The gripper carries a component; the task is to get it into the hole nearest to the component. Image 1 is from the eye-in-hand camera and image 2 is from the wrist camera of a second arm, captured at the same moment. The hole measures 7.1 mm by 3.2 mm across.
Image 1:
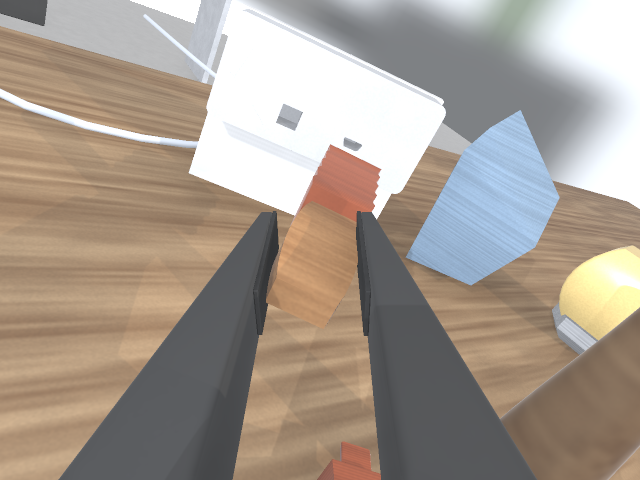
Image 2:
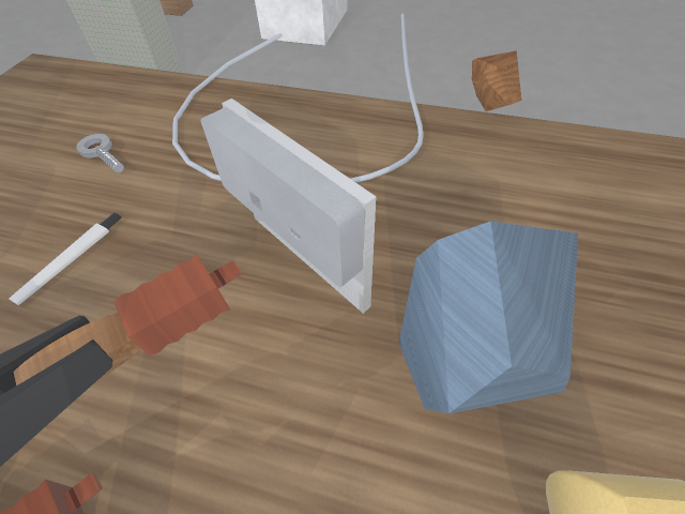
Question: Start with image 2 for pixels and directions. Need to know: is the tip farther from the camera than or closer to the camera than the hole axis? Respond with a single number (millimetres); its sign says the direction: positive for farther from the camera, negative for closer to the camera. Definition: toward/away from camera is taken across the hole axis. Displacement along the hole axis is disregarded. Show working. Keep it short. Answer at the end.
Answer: Image 2: tip at (238, 268), hole at (294, 233)
Image 1: tip at (348, 167), hole at (351, 145)
Let g be the gap along the axis, d the offset away from image 2's camera, and s the offset downward in image 2
s ≈ -1.3 mm
In image 2 it looks 22.9 mm out along the axis: 0.94 g + 0.35 d = 22.9
In image 1 it looks -1.8 mm across the axis (right is positive): -0.94 d + 0.34 s = -1.8
Solving: g = 23.8 mm, d = 1.4 mm
So: 1.4
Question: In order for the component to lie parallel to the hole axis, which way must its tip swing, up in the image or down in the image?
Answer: up
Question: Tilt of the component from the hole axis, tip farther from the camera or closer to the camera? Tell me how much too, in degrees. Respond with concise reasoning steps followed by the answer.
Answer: If it were straight, the component would be seen about 78° from end-on
It's seen about 86° from end-on
Its back end leans 86 - 78 = 8° farther from the camera, so its tip points closer to the camera
So: closer, 8 degrees
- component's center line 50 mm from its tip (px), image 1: (321, 244)
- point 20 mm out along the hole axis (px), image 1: (354, 164)
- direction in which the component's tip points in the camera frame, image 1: [0.17, -0.48, 0.86]
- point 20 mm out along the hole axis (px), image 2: (250, 264)
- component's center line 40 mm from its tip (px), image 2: (127, 331)
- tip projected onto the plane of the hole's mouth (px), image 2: (291, 231)
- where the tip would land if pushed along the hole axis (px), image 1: (346, 143)
